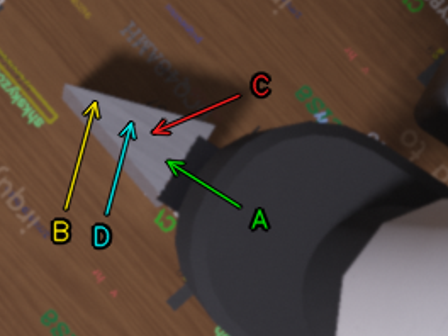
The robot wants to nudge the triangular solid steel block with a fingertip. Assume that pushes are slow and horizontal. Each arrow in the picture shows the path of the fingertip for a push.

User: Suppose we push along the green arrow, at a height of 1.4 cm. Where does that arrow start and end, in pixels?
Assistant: From (239, 206) to (168, 161)

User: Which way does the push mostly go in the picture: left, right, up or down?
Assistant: left

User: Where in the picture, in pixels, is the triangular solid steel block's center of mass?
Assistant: (143, 142)

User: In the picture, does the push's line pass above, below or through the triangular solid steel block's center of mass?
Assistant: Through it

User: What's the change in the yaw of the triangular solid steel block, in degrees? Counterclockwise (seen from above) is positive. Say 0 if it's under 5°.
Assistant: 0
